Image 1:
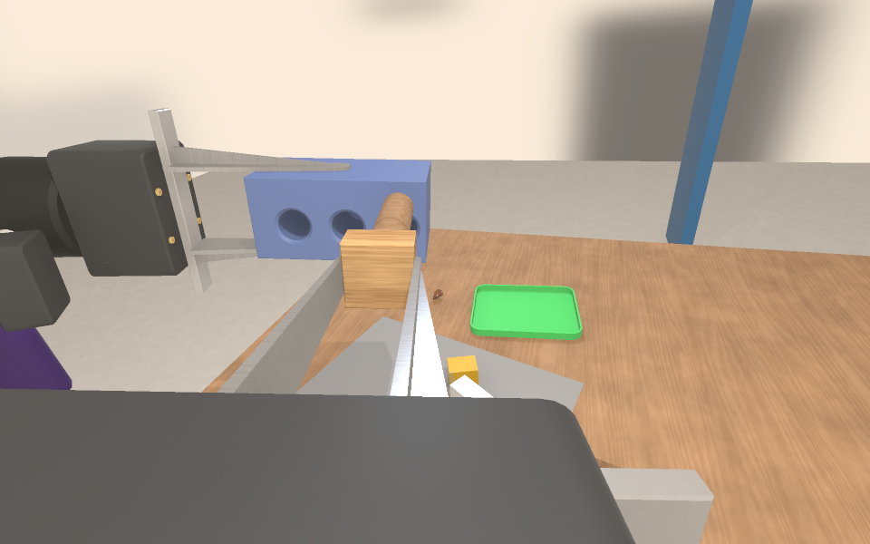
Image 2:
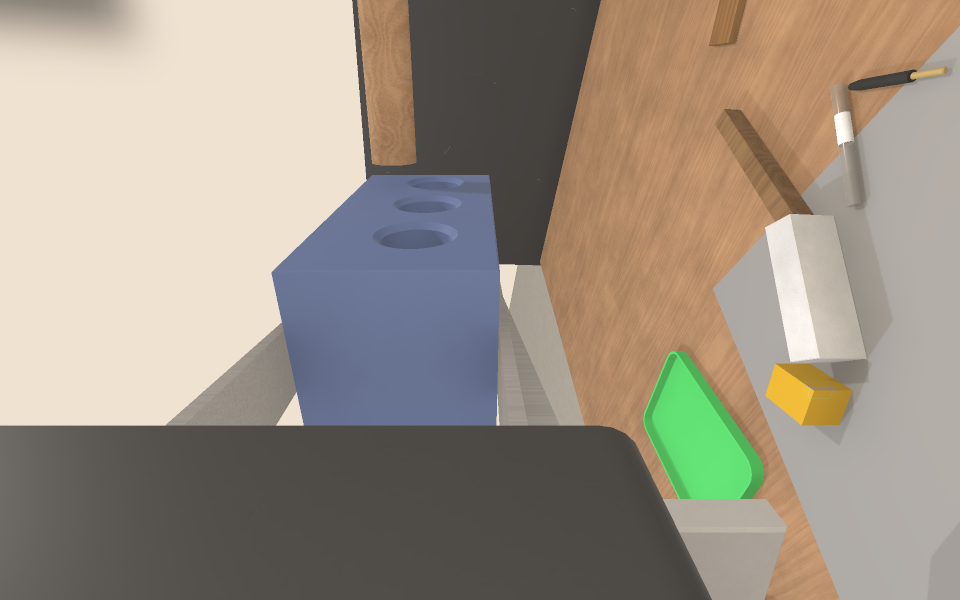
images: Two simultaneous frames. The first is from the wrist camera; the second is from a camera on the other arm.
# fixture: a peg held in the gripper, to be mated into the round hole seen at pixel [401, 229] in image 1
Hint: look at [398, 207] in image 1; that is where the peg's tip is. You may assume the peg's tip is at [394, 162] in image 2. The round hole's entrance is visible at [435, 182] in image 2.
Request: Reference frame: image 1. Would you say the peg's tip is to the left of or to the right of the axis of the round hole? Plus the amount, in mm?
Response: 6.1 mm left

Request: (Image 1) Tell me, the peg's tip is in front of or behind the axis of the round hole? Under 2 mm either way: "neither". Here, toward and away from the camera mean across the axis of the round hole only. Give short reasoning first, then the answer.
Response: Image 1: leading end at [398, 207], round hole at [401, 229]
Image 2: leading end at [394, 162], round hole at [435, 182]
Let g be the gap along the axis, d the offset away from image 1's camera, and s the offset to the right in image 1
s ≈ -6.1 mm
In image 1 it looks -12.4 mm out along the axis: 0.37 g + 0.93 d + 0.03 s = -12.4
In image 2 it looks 9.0 mm out along the axis: 0.98 g - 0.09 d + 0.19 s = 9.0
Solving: g = 8.8 mm, d = -16.7 mm
=> in front

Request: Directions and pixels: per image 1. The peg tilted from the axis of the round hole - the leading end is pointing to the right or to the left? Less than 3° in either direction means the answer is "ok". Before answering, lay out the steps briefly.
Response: Leading end at [398, 207]
50 mm back along its center line: [390, 236]
If it were straight, that would be at [387, 236]
The difference has a component of 2.6 px to the right
At about 1.95 px/mm, that's 2.6 / 1.95 = 1.3 mm
Its tail end leans asin(1.3 / 50) = 1° that way, so its leading end points to the left
=> ok

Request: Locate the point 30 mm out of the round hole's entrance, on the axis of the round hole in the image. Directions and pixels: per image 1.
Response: [395, 246]

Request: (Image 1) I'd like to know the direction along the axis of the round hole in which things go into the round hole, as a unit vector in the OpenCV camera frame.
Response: [0.04, -0.42, 0.91]

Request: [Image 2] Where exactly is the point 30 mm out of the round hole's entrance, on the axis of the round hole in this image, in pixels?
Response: [432, 110]

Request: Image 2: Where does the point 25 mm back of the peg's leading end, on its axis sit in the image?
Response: [390, 100]

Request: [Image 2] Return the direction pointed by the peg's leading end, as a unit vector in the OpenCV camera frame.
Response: [0.00, 0.92, 0.40]

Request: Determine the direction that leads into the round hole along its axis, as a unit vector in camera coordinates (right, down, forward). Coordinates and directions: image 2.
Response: [0.00, 0.90, 0.43]

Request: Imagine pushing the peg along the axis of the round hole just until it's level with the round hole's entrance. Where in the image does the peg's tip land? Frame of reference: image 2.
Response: [396, 182]

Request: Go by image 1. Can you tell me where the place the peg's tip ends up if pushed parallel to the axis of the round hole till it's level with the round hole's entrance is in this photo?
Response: [399, 203]
